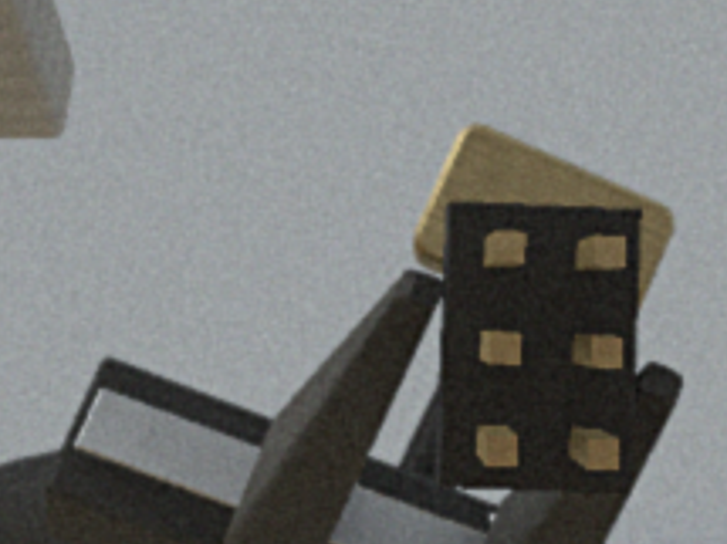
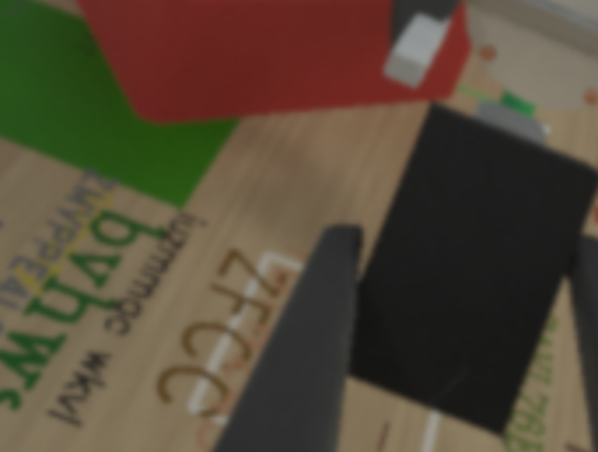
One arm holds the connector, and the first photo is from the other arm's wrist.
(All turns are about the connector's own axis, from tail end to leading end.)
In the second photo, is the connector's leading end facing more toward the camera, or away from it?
Away
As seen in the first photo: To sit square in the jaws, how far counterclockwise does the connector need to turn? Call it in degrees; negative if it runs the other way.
-19
